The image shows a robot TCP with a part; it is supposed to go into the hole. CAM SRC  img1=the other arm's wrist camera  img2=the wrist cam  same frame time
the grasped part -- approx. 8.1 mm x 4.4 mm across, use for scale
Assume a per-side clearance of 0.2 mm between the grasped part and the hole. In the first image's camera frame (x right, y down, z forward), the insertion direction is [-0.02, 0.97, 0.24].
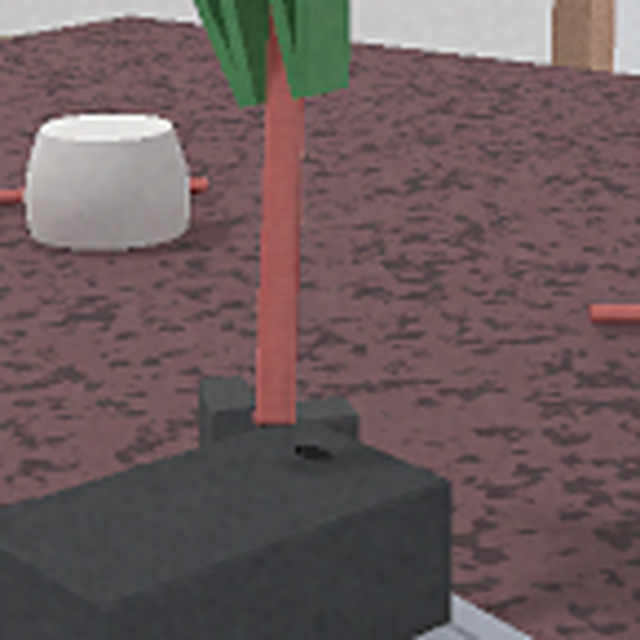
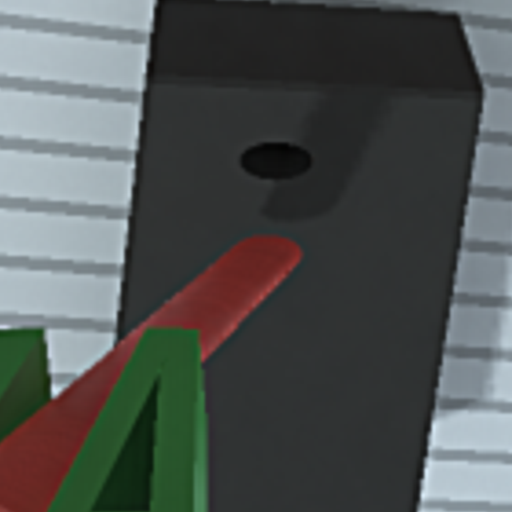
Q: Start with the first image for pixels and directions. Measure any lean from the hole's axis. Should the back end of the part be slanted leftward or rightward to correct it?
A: It should be slanted leftward.

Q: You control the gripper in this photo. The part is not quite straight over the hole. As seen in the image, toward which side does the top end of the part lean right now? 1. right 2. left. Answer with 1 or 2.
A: 1

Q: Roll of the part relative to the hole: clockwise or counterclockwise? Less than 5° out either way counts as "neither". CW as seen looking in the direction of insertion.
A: Counterclockwise

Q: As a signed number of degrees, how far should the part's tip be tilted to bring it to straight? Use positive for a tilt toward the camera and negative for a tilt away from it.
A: -23°

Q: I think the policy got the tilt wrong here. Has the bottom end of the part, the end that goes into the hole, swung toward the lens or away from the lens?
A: toward

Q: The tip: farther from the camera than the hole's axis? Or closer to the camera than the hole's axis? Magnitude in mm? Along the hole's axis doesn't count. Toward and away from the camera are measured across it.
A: 4.8 mm closer

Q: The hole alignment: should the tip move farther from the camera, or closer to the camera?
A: Farther

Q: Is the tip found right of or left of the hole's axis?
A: Left

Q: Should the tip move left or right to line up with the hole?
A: Right

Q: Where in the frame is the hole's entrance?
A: x=313, y=453

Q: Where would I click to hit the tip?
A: x=274, y=424

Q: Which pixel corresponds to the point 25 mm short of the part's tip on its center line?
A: x=279, y=273

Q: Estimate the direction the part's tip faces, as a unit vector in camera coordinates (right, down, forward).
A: [-0.01, 0.99, -0.16]

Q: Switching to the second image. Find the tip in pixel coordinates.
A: x=267, y=254

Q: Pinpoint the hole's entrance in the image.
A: x=276, y=161

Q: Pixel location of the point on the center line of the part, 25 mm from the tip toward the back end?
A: x=205, y=311

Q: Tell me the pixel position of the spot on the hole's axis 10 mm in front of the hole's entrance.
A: x=277, y=203

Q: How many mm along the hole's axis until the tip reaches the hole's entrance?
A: 7.1 mm

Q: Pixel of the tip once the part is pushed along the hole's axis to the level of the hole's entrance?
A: x=266, y=222

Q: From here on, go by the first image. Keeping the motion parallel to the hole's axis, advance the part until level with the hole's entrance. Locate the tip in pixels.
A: x=275, y=465

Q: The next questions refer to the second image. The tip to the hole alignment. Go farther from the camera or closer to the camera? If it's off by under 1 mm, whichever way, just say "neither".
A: Closer

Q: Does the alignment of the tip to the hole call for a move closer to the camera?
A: Yes

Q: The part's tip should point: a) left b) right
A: a

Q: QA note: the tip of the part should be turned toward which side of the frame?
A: Left

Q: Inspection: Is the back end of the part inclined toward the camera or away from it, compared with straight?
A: The back end is inclined 19° toward the camera.

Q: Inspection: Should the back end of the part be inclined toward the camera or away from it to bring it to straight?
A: The back end should be inclined 19° away from the camera.
